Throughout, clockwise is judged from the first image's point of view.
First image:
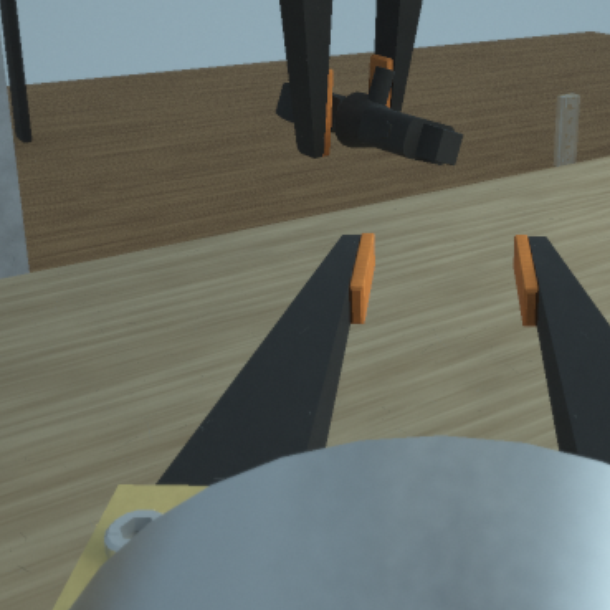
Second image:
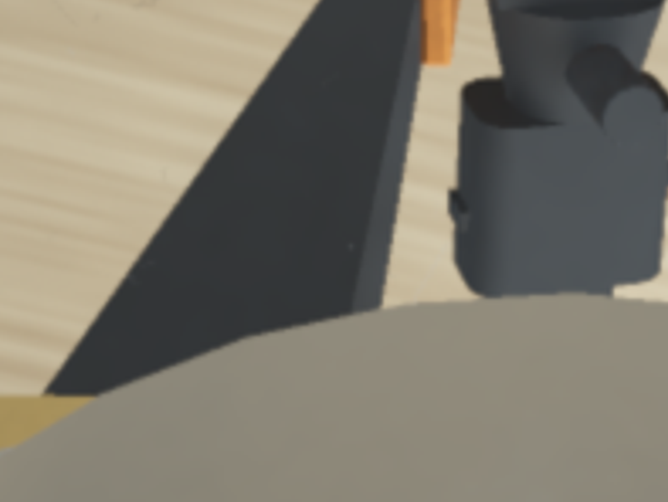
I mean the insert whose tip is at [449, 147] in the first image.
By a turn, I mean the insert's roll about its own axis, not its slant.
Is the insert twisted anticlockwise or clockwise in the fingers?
Clockwise
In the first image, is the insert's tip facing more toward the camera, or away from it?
Toward
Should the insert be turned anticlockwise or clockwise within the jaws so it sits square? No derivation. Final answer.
Anticlockwise
